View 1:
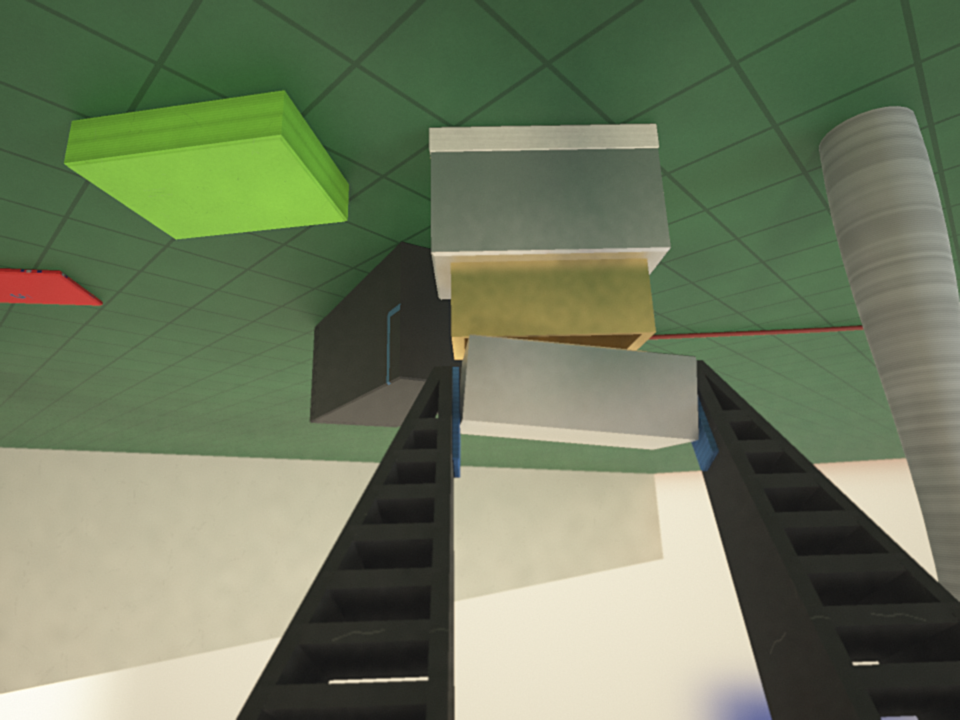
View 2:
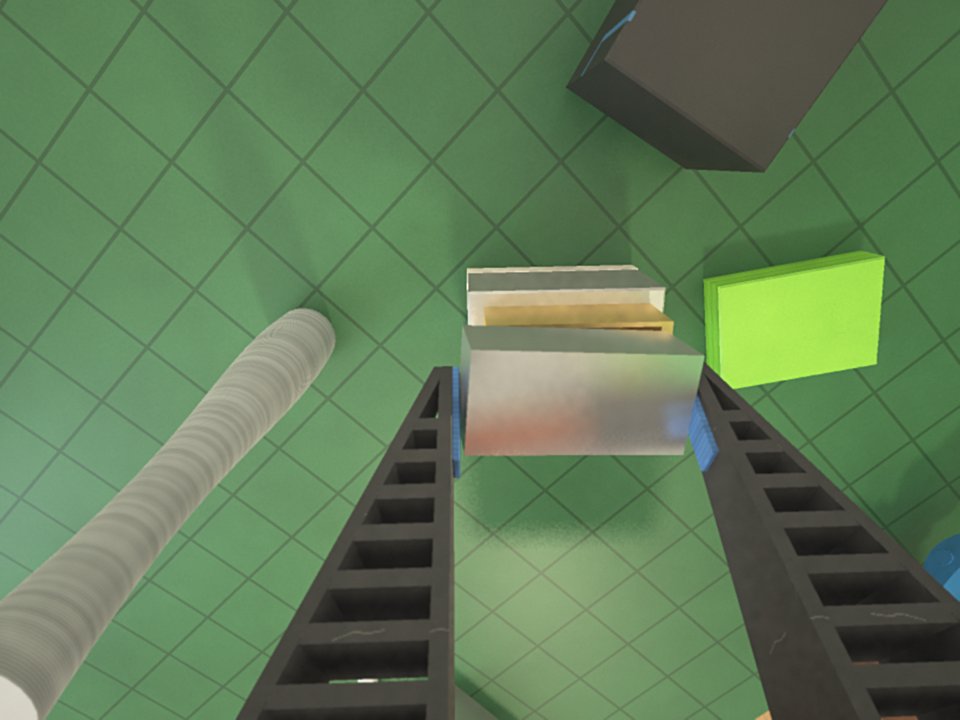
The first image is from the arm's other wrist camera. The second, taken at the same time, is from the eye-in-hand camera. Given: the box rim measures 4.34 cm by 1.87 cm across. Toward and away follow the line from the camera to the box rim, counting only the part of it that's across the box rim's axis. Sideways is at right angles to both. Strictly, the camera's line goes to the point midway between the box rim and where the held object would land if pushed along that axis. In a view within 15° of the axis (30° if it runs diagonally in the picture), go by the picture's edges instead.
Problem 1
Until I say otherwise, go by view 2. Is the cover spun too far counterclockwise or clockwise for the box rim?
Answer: Clockwise

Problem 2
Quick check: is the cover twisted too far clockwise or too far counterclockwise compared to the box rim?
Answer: clockwise

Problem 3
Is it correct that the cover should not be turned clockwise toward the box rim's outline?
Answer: Yes

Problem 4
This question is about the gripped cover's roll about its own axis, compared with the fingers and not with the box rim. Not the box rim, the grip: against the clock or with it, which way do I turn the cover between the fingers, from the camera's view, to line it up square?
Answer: against

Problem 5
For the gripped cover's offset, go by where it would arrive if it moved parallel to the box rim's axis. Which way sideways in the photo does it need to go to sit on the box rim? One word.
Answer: right

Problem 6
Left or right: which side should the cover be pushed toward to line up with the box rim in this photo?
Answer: right

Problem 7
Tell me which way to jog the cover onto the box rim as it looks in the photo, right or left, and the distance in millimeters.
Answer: Right, 4.9 millimeters

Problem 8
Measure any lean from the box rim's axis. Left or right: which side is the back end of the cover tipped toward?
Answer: Right

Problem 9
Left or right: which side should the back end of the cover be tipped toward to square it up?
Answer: Left

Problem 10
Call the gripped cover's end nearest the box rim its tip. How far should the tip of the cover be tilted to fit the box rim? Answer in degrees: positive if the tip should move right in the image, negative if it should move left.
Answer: +5.2°
